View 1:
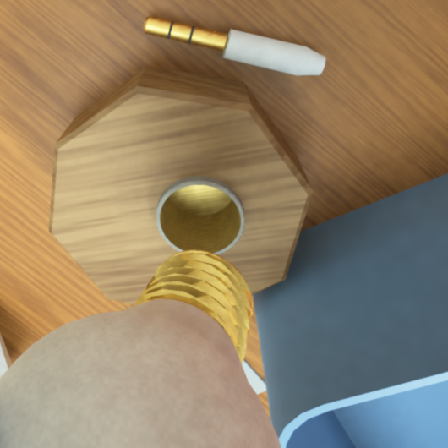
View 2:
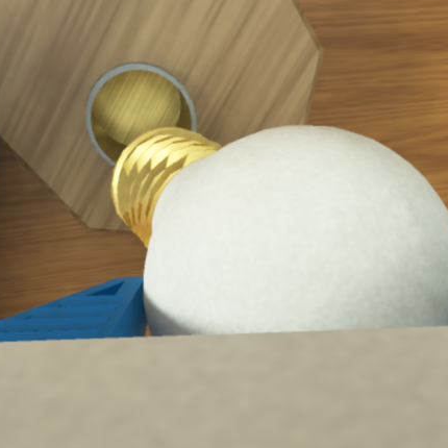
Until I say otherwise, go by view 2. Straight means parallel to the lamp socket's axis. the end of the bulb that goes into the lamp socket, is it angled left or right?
left
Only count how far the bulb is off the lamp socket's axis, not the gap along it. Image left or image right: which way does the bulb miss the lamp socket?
Image right
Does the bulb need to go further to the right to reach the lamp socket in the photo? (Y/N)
N
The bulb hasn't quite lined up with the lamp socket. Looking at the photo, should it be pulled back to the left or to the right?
It should be pulled back to the left.
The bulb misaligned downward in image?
Yes
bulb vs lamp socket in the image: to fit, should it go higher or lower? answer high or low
high
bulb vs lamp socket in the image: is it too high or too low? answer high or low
low
